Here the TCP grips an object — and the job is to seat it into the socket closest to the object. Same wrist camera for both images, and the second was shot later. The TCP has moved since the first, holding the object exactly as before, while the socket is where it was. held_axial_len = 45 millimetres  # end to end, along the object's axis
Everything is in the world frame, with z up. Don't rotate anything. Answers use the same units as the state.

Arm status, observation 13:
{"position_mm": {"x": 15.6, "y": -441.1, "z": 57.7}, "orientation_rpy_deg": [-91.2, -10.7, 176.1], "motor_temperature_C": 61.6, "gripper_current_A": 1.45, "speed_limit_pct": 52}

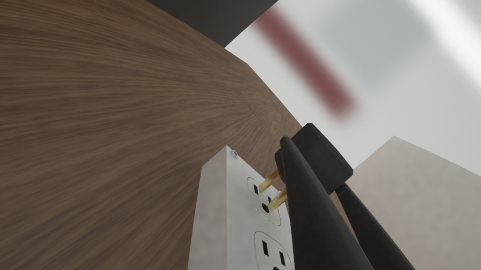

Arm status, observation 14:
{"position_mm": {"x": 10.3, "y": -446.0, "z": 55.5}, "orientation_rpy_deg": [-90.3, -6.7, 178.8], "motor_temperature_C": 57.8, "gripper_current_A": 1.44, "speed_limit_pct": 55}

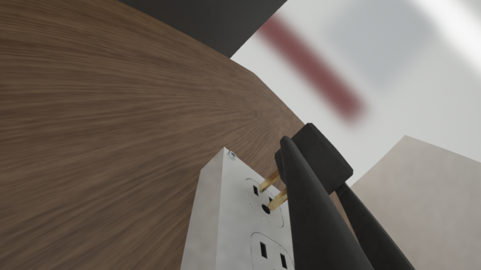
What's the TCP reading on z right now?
55.5 mm
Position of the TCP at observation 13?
{"x": 15.6, "y": -441.1, "z": 57.7}
